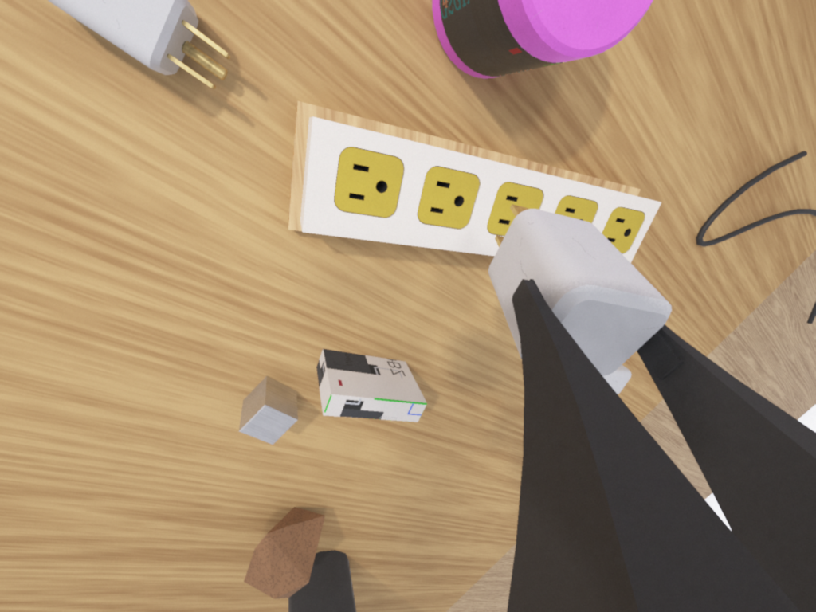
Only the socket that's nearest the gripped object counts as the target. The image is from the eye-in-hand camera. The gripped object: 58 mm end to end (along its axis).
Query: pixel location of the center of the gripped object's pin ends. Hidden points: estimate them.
x=523, y=226
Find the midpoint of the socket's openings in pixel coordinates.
x=449, y=199
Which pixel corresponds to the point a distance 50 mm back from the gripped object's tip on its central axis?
x=581, y=319
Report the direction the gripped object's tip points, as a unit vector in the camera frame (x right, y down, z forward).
[-0.03, -0.65, 0.76]
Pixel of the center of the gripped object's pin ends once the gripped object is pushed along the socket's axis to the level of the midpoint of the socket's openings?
x=456, y=198
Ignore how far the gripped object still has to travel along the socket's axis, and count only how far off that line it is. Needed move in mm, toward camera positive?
3.8 mm
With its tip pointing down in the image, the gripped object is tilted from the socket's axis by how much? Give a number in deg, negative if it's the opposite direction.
-18
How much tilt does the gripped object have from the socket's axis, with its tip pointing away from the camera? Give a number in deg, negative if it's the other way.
9
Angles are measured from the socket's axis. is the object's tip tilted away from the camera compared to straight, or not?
yes
